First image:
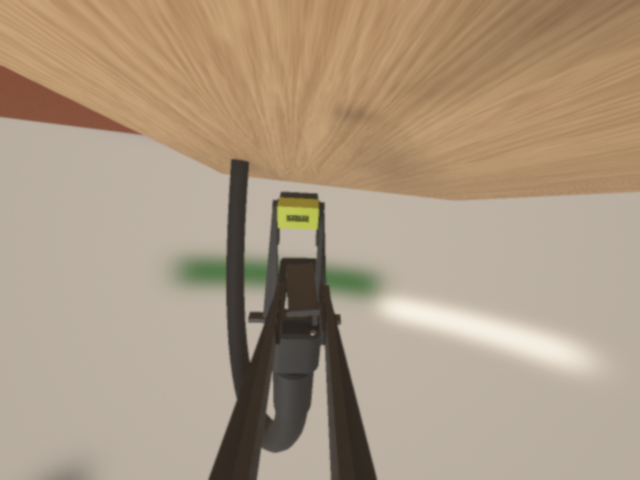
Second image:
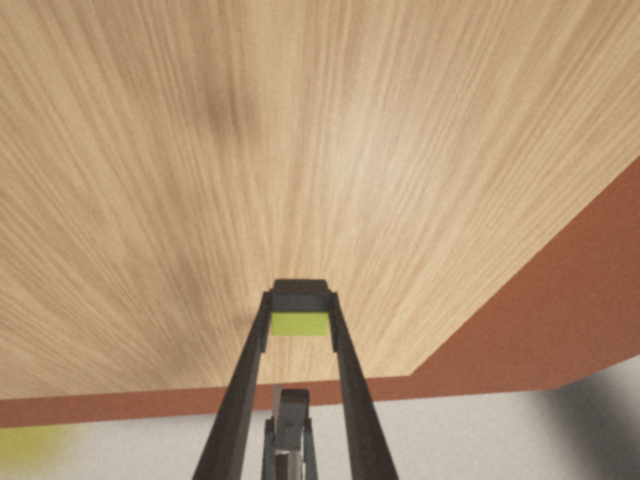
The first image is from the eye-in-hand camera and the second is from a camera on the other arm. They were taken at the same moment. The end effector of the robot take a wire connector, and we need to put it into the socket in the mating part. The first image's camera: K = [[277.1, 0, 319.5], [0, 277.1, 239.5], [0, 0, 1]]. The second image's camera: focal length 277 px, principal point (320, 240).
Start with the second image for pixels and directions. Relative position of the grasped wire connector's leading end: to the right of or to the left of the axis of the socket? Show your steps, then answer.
Tip at (293, 400), socket at (299, 325)
Gap along the axis ≈ 49.8 mm
Pushed straight in, it lands at (294, 325)
Its miss has a component of 5.4 px left
Scale that way ≈ 1.86 px/mm
Offset = 5.4 / 1.86 = 2.9 mm
Final answer: left
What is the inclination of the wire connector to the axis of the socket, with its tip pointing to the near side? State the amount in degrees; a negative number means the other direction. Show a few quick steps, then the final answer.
Tip at (293, 400)
20 mm back along its center line: (288, 431)
If it were straight, that would be at (292, 426)
The difference has a component of 5.5 px to the near side
At about 1.55 px/mm, that's 5.5 / 1.55 = 3.5 mm
Its back end leans asin(3.5 / 20) = 10° that way, so its tip points to the far side
Final answer: -10
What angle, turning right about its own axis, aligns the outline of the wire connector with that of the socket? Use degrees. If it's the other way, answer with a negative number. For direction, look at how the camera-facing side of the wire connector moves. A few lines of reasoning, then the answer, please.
Across its tip, its midline runs from (280, 399) to (306, 401)
Matched to the socket, that would run from (280, 399) to (306, 401)
So it's rolled about 0°
Final answer: 0
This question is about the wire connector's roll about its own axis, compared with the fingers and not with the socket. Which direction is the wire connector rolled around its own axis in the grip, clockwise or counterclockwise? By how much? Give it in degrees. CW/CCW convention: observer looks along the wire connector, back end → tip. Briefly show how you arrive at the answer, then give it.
Across its tip, its midline runs from (280, 399) to (306, 401)
Square in the fingers, that would run from (280, 398) to (306, 401)
So it's rolled about 1° clockwise
Final answer: 1° clockwise
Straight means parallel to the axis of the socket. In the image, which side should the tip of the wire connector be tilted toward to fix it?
Left
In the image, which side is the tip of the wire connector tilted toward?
Right
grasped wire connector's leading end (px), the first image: (299, 266)
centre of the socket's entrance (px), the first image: (297, 218)
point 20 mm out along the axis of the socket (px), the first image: (296, 235)
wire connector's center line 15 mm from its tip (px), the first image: (301, 288)
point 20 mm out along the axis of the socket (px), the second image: (299, 356)
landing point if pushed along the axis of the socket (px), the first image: (301, 218)
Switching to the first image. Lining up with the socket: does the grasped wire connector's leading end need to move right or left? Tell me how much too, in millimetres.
2.9 mm left
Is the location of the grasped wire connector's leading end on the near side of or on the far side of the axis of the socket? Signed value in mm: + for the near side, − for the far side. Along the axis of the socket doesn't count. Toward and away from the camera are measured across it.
-0.1
